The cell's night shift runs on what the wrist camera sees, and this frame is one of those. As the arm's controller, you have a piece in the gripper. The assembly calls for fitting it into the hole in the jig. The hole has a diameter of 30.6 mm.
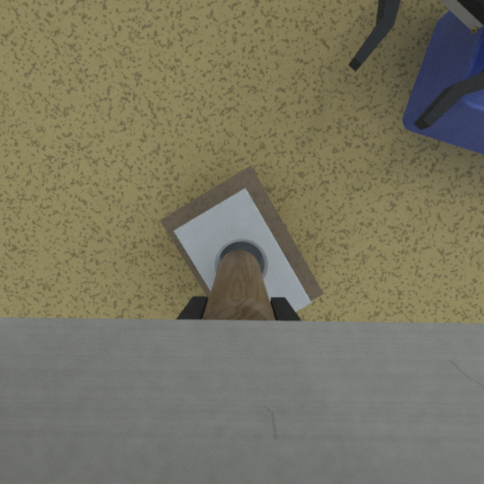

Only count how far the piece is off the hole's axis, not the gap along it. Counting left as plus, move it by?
-1.5 mm
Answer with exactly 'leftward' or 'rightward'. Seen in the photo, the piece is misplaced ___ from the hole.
leftward
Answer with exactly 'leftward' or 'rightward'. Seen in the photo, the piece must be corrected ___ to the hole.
rightward
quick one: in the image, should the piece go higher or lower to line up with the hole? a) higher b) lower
a
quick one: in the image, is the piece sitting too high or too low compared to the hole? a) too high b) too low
b
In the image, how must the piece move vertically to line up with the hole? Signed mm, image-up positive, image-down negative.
+2.5 mm
